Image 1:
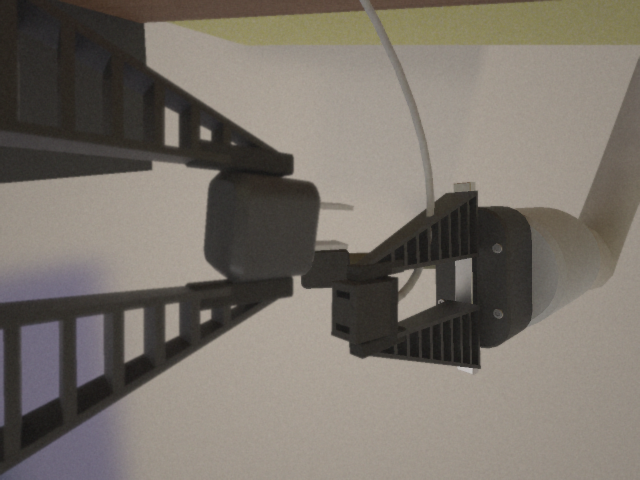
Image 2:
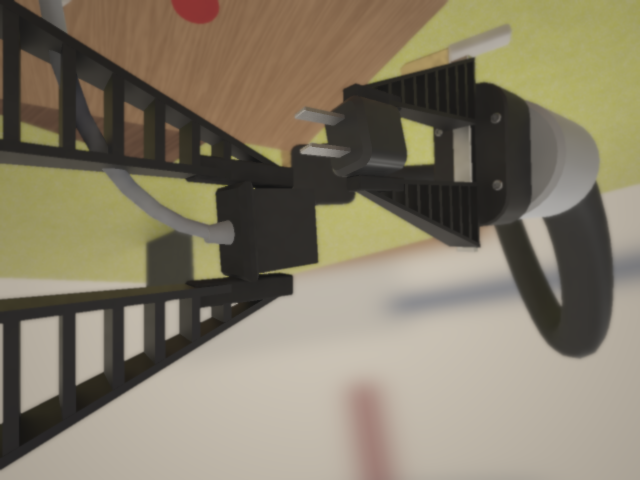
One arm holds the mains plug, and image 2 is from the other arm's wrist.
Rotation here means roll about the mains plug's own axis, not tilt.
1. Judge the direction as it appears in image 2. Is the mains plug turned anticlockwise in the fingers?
Yes

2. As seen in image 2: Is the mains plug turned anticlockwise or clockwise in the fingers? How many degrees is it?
Anticlockwise, 11°
